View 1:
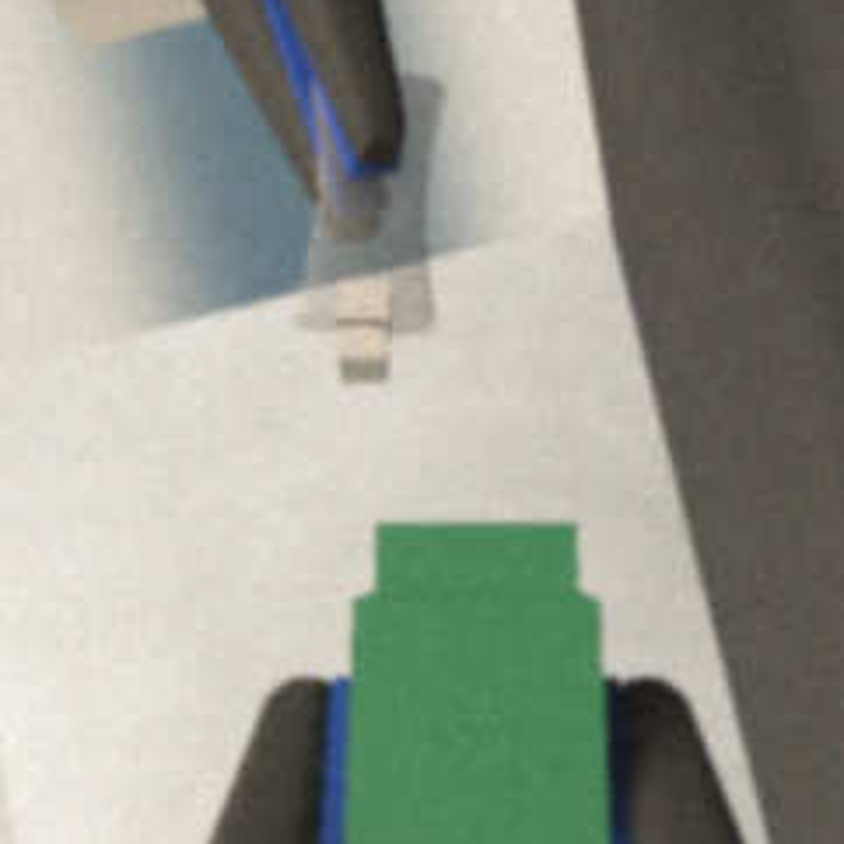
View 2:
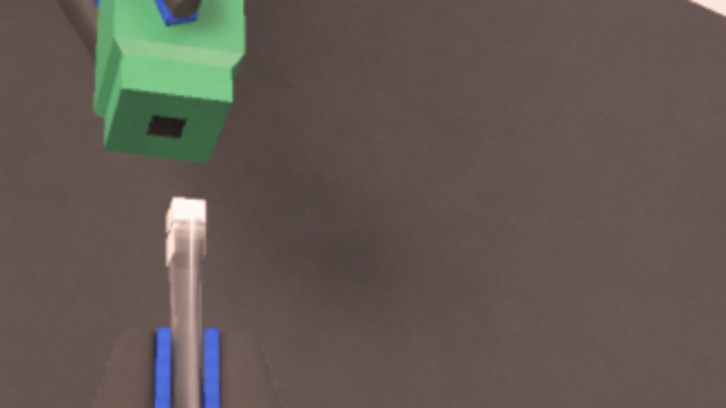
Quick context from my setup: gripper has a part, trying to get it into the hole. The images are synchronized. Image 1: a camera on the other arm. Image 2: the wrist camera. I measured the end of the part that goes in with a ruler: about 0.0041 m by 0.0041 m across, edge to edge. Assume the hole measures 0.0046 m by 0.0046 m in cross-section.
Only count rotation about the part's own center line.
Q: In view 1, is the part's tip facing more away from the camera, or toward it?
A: Toward

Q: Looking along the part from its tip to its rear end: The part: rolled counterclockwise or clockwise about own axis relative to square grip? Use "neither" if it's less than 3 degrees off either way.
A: Counterclockwise
